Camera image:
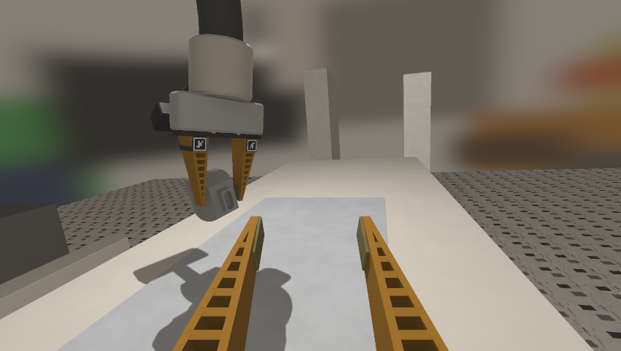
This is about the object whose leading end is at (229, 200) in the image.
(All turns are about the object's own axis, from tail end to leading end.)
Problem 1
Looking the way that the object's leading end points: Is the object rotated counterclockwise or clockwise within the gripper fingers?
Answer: Clockwise
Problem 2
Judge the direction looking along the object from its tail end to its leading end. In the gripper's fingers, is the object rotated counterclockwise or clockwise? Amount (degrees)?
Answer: 18° clockwise
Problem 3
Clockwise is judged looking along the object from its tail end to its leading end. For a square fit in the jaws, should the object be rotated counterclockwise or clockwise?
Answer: Counterclockwise
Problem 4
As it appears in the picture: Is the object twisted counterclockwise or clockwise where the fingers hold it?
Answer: Counterclockwise
